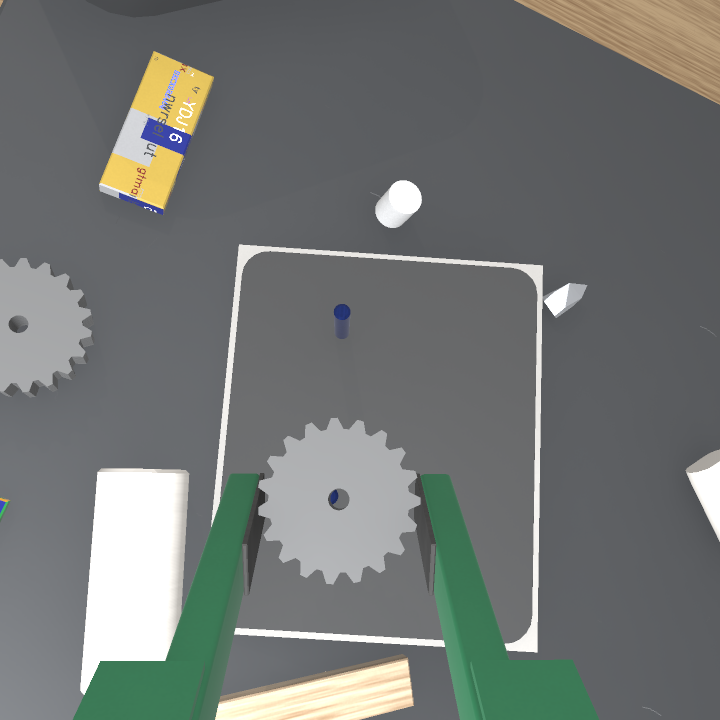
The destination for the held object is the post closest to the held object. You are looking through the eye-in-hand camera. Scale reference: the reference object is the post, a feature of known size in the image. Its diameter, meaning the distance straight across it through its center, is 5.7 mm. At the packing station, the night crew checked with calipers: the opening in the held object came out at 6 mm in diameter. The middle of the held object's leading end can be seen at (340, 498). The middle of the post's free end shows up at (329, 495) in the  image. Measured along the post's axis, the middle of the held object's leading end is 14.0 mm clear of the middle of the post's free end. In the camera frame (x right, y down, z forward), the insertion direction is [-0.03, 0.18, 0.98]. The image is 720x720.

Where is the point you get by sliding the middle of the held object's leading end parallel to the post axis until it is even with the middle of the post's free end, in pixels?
(340, 497)

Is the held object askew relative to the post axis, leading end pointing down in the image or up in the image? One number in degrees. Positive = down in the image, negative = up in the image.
0

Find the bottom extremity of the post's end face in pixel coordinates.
(329, 502)

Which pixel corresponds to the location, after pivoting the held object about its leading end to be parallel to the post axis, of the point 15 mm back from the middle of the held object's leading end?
(340, 499)

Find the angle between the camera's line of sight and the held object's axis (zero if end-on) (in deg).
2°

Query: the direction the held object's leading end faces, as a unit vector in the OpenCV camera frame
[0.00, 0.18, 0.98]

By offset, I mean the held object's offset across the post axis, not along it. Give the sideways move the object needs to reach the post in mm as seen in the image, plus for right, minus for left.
-3.5 mm
